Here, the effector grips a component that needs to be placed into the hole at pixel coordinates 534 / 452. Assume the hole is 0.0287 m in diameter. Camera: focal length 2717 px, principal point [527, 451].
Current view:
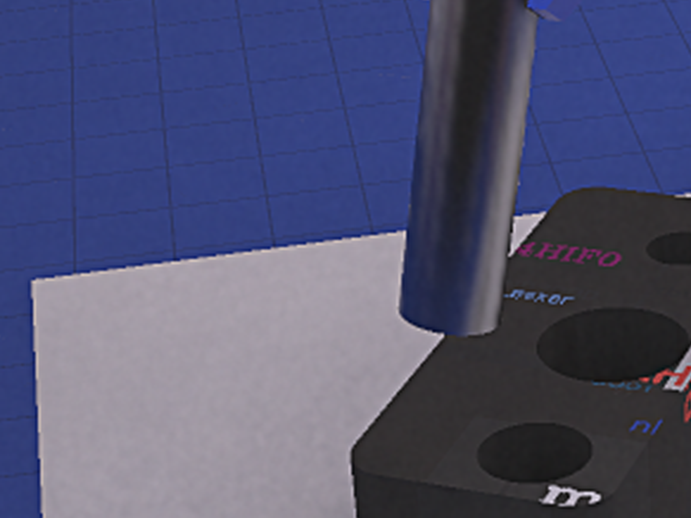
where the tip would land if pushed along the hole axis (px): [459, 433]

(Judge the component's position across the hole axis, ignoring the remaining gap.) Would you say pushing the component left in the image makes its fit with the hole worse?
Yes

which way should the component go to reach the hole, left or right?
right

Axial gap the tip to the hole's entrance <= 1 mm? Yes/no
no
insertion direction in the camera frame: [0.06, 0.85, 0.52]
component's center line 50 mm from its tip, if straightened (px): [434, 125]
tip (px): [450, 314]
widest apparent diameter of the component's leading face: 104 px
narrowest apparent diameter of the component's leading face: 41 px

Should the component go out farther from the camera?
No

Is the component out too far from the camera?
Yes
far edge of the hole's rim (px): [531, 422]

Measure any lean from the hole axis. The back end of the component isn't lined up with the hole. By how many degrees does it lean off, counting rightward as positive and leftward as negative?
+10°

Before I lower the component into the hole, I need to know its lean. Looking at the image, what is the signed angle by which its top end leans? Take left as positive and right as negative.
-10°
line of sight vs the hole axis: 59°
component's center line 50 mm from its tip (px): [472, 119]
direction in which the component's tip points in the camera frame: [-0.12, 0.89, 0.44]
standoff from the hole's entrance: 34 mm

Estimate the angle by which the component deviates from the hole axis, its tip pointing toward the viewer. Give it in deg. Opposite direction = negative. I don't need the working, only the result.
5

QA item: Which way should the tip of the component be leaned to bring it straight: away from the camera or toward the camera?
The tip should be leaned 5° away from the camera.
